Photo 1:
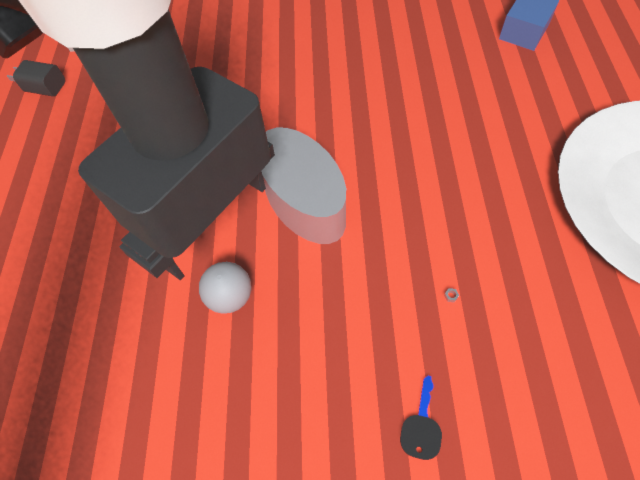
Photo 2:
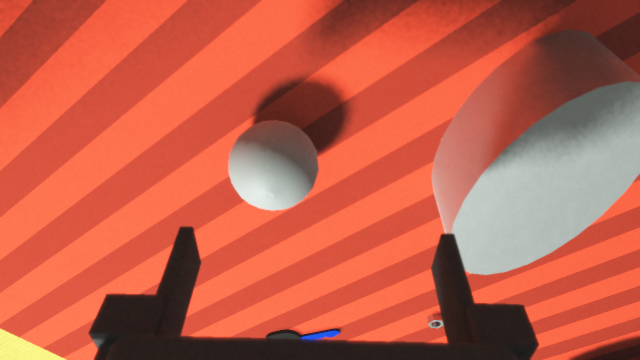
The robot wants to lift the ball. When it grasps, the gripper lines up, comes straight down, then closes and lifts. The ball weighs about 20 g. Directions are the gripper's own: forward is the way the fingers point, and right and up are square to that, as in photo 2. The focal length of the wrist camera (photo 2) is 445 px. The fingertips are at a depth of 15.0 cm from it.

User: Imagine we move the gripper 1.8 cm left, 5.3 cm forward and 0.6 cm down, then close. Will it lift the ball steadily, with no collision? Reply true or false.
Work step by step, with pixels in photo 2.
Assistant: Open fingertips: [186, 161] and [369, 166]
Their height above the table: 2.4 cm
Way in: clear.
The fingers overlap it by 1.7 cm from their tips.
Width at the pads: 3.8 cm
Once gripped, the pads press on it about 10° from head-on.
Weight: about 20 g
Center of mass: [273, 165], 0.4 cm horizontally from the middle of where it's gripped
The pads can hold that.
Answer: true
